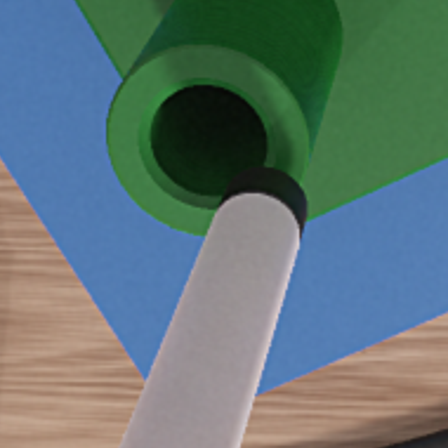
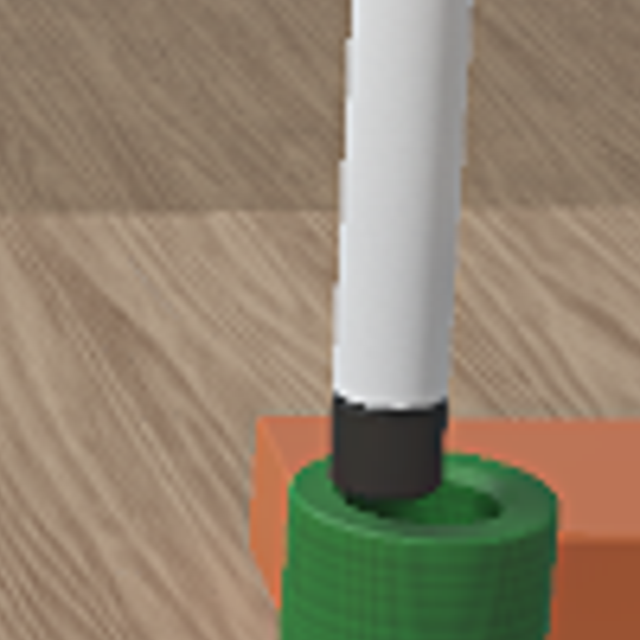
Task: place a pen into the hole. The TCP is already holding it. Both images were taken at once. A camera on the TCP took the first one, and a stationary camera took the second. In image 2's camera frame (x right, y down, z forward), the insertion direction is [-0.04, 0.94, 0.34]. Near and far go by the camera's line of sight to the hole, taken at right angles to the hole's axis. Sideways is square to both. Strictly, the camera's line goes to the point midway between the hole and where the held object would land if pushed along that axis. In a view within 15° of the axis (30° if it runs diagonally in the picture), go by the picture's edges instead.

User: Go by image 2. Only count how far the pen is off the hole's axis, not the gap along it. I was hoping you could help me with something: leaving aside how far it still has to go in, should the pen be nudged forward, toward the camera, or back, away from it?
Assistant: back
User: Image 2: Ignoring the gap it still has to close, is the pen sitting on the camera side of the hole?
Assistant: Yes
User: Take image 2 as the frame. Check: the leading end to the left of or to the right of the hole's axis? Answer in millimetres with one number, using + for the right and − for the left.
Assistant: -3.6
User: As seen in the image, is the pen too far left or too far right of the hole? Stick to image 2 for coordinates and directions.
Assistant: Too far left
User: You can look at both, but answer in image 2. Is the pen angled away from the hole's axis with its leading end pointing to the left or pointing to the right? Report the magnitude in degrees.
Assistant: 1° right
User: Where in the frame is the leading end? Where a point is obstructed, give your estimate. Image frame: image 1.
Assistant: [266, 203]
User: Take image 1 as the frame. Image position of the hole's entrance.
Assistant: [207, 144]
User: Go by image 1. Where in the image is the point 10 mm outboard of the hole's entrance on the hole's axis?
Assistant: [194, 174]
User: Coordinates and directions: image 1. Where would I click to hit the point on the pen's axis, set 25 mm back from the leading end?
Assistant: [235, 292]
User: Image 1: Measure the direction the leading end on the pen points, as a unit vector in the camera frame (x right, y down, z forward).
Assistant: [0.00, -0.50, 0.87]
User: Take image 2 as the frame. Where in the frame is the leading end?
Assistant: [385, 487]
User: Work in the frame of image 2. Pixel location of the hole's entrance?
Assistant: [424, 492]
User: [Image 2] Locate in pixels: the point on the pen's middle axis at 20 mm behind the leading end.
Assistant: [397, 273]
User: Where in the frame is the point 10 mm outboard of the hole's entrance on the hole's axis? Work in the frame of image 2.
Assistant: [433, 388]
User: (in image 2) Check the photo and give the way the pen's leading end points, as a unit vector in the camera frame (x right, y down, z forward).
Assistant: [-0.02, 0.94, 0.34]
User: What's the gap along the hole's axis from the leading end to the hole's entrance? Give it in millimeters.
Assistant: 3.4 mm
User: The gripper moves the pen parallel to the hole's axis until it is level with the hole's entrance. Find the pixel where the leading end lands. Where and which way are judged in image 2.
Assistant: [382, 522]
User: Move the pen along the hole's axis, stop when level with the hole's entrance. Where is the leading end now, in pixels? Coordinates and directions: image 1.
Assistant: [270, 193]
